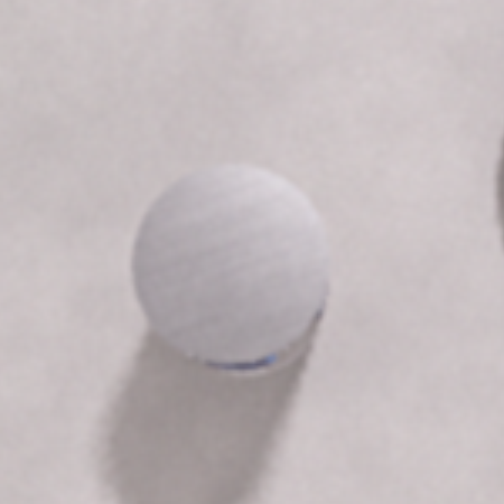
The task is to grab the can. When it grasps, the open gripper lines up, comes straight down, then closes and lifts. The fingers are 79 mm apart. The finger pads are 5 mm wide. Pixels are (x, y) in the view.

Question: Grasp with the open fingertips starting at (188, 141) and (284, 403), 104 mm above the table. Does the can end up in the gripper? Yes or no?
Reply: Yes
